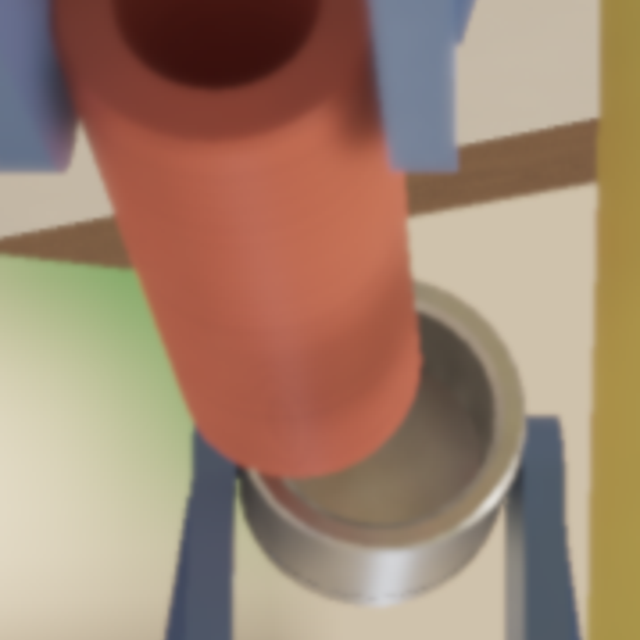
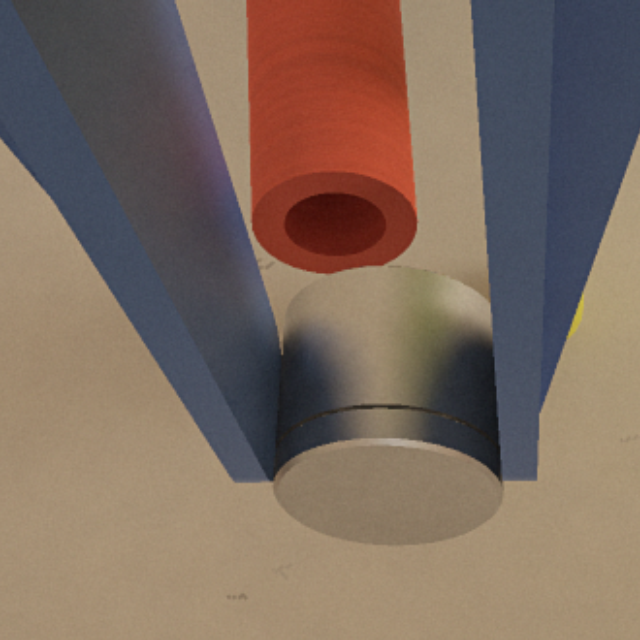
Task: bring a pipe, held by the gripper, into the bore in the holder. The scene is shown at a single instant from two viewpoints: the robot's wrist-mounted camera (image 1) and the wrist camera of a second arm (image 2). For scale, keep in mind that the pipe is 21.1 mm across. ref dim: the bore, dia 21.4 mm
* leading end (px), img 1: (298,361)
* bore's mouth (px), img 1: (382,410)
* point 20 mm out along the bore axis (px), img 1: (393,346)
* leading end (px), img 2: (335,225)
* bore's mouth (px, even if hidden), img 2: (394,328)
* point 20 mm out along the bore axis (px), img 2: (398,199)
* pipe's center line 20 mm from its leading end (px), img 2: (329,105)
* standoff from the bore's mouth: 15.7 mm
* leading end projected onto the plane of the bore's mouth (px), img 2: (330,327)
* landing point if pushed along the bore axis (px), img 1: (295,410)
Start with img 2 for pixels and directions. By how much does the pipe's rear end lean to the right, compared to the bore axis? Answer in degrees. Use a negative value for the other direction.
-5
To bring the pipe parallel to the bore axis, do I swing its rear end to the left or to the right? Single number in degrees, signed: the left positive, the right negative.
-5
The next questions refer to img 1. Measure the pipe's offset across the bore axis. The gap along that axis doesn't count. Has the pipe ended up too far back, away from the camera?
No
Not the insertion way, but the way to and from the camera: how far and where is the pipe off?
0.9 mm too close to the camera
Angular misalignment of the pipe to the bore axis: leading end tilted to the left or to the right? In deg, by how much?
5° right
